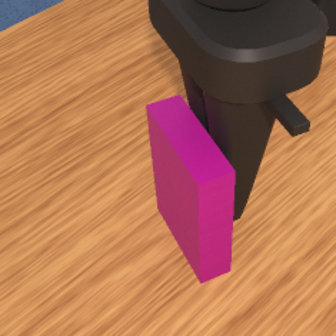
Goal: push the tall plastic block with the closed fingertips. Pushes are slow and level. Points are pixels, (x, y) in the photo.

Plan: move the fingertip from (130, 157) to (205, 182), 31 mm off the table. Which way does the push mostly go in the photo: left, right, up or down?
right

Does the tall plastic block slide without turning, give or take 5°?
No
